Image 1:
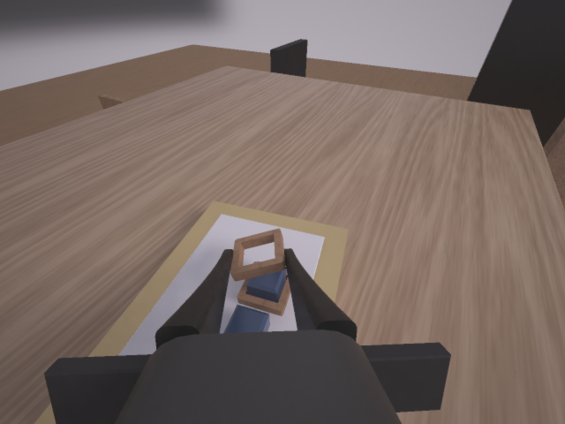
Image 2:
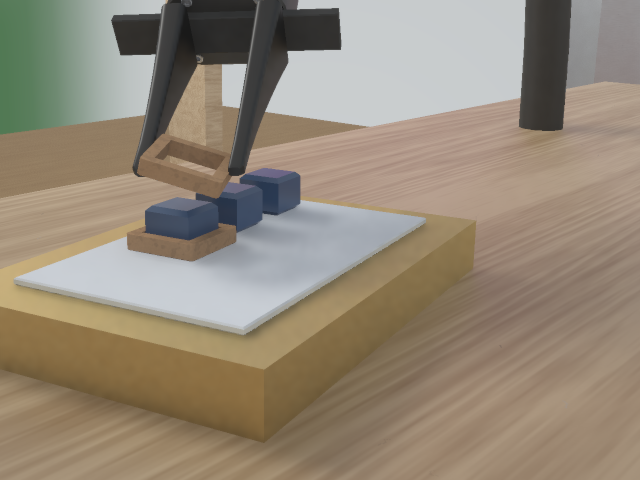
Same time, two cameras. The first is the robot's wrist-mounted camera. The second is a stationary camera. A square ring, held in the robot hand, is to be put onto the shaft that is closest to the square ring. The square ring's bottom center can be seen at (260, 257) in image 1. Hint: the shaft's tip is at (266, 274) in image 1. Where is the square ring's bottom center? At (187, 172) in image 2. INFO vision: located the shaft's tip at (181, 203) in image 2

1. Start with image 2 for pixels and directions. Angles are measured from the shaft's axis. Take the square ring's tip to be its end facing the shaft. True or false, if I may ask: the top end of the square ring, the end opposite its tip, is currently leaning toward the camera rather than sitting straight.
True
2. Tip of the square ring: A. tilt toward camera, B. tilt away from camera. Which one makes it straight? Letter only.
A
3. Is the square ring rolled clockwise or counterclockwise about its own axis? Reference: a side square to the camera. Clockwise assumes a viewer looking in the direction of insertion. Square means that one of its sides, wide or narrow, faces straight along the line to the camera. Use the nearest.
clockwise
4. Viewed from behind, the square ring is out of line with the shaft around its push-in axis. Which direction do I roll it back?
Clockwise
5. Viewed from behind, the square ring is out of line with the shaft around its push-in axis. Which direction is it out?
Counterclockwise
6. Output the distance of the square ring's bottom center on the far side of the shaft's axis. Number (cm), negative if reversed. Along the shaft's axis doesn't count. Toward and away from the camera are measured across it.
-0.48
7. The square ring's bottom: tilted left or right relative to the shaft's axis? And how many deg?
13° left
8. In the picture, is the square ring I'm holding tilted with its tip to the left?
Yes
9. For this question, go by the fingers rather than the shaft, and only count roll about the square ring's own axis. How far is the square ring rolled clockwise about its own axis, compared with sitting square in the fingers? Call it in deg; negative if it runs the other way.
1
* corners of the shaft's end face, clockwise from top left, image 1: (259, 262), (282, 268), (274, 288), (250, 281)
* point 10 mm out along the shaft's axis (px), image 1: (266, 265)
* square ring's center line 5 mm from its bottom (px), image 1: (257, 251)
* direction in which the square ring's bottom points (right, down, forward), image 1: [0.28, 0.78, 0.56]
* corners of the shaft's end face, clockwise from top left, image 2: (151, 205), (177, 197), (211, 202), (186, 211)
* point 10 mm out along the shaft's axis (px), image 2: (181, 179)
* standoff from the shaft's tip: 1.38 cm
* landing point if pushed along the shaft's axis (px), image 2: (188, 206)
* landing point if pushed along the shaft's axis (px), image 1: (261, 270)
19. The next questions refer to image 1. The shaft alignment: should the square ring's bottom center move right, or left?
right
